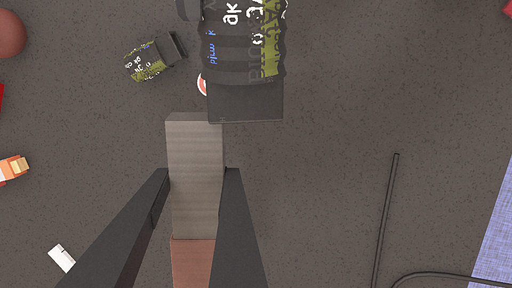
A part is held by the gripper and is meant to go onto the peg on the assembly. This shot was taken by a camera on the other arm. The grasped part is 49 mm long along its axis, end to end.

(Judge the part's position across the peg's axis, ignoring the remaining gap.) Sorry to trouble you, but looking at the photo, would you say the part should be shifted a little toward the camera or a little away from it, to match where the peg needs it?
away

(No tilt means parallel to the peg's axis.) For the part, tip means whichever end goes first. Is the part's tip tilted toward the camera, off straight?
No.

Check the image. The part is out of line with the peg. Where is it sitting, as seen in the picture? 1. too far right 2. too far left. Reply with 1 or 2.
1

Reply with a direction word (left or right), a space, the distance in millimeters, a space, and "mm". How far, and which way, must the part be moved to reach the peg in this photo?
left 18 mm

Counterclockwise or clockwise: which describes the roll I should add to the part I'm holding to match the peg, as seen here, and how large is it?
Clockwise, 4.2°.

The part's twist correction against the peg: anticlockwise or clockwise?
The twist correction is clockwise.
